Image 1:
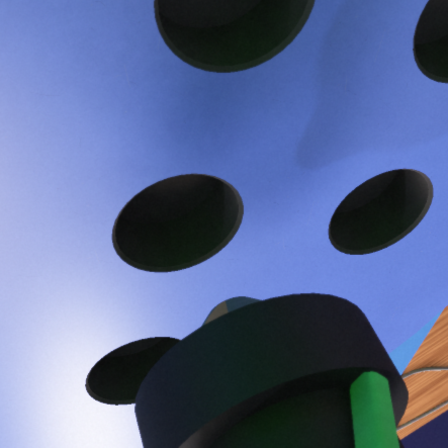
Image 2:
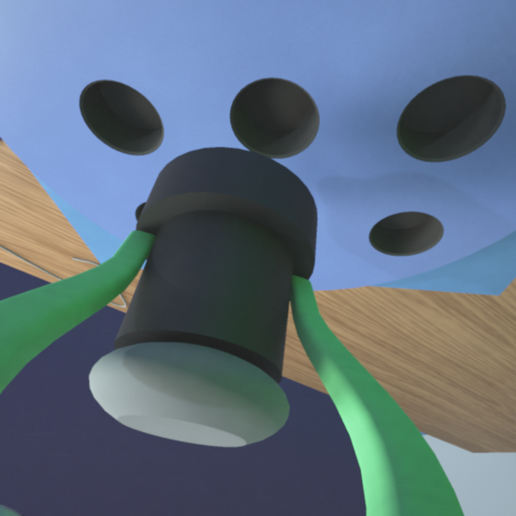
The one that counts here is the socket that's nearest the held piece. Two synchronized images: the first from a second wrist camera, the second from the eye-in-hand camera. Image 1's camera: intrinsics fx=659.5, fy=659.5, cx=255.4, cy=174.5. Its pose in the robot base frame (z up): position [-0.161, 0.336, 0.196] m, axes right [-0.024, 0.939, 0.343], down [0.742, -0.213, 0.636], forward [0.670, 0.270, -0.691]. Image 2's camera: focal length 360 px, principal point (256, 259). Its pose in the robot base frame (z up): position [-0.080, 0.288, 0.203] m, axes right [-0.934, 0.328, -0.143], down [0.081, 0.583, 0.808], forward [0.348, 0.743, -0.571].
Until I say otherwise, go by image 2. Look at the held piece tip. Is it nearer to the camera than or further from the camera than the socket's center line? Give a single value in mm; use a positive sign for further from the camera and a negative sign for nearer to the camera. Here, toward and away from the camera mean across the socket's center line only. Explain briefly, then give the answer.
Image 2: tip at (243, 179), socket at (274, 122)
Image 1: tip at (232, 313), socket at (179, 225)
Let g be the gap along the axis, d the offset away from image 2's camera, and s the offset to the right in image 2
s ≈ -6.4 mm
In image 2 it looks 20.6 mm out along the axis: 0.56 g + 0.83 d + 0.03 s = 20.6
In image 1 it looks 4.0 mm across the axis (right is positive): 0.76 d + 0.65 s = 4.0
Solving: g = 21.2 mm, d = 10.7 mm
Answer: 10.7

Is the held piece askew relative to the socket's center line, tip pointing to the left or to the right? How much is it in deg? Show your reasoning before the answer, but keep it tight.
Tip at (243, 179)
50 mm back along its center line: (213, 302)
If it were straight, that would be at (213, 302)
The difference has a component of 0.0 px to the left
At about 3.63 px/mm, that's 0.0 / 3.63 = 0.0 mm
Its back end leans asin(0.0 / 50) = 0° that way
Answer: 0°

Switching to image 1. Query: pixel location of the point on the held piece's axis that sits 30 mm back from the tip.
(279, 429)

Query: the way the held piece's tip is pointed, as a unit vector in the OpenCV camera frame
[-0.34, -0.64, 0.69]

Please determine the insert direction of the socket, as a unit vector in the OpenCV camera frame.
[-0.34, -0.64, 0.69]

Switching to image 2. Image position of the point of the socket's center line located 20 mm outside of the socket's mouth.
(267, 157)

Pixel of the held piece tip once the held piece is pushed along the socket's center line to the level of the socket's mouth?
(252, 142)

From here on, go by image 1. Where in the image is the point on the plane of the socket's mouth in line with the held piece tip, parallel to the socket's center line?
(205, 249)

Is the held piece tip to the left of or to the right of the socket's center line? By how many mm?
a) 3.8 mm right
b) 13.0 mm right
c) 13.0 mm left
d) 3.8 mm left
a
